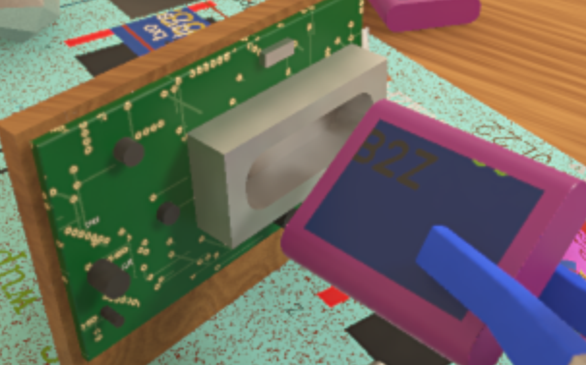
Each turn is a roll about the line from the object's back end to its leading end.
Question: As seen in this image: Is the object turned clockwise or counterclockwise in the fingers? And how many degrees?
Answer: Clockwise, 27°

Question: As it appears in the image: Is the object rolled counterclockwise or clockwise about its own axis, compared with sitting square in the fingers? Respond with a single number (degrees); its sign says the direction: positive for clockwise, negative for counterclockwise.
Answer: 27

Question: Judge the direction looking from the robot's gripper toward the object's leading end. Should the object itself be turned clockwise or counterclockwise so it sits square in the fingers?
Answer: Counterclockwise
